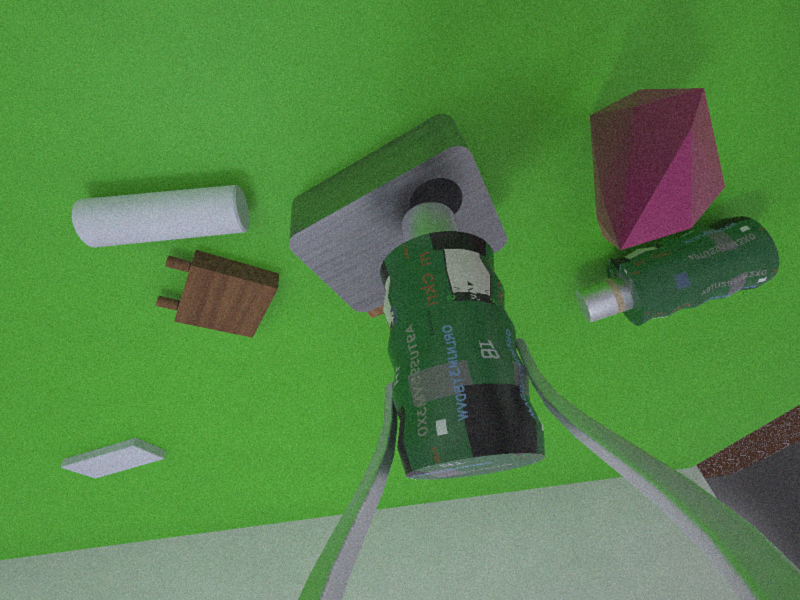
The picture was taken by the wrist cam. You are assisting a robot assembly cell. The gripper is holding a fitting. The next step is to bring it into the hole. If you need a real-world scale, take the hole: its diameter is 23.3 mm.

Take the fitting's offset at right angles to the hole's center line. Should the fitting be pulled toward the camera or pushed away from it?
pulled
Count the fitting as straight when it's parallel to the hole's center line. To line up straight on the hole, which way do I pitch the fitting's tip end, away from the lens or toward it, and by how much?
Away from the lens, 10°
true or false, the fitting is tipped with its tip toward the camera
true
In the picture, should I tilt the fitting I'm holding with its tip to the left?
Yes
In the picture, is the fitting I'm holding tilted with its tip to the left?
No
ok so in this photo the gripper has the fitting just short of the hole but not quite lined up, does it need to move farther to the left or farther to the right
farther to the right
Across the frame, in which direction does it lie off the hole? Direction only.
left
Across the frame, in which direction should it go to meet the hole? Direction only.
right
